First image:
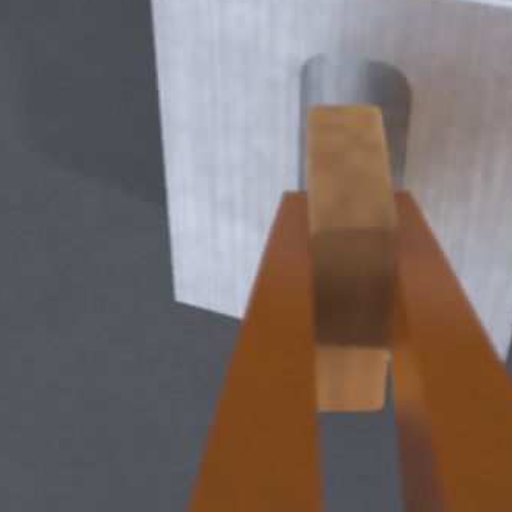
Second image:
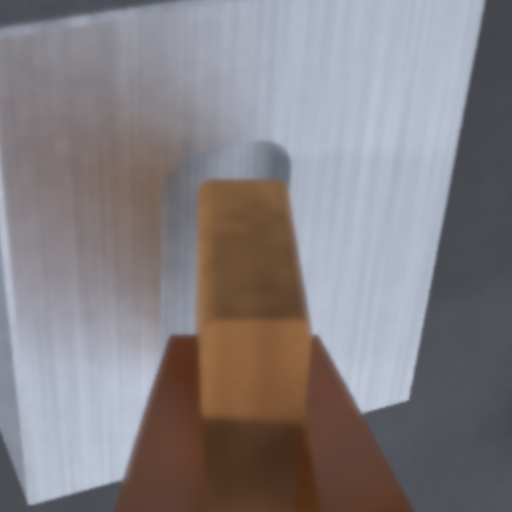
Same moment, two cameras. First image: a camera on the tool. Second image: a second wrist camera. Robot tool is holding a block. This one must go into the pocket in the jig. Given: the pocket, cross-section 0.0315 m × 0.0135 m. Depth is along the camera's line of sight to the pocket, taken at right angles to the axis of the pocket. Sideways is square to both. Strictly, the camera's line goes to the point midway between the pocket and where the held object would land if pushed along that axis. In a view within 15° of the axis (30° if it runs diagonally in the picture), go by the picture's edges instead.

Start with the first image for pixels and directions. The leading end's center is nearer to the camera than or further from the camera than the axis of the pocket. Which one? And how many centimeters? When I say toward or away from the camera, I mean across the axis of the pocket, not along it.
0.1 cm further
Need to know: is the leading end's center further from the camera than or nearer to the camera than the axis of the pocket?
Further
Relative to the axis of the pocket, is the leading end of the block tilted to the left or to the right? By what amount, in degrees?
20 degrees left
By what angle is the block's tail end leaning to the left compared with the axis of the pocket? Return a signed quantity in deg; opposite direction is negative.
-20
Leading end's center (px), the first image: (340, 197)
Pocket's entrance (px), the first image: (350, 172)
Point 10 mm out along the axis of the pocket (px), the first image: (323, 219)
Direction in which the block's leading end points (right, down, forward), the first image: [0.00, -0.60, 0.80]
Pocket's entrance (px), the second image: (222, 282)
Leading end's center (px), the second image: (238, 296)
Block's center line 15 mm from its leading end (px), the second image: (246, 396)
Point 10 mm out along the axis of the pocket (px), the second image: (264, 341)
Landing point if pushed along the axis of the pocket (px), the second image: (222, 273)
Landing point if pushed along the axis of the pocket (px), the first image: (350, 179)
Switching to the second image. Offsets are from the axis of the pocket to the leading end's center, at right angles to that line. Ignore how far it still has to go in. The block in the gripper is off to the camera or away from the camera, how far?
To the camera, 1 mm.
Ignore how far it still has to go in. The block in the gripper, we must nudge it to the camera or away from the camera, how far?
Away from the camera, 1 mm.
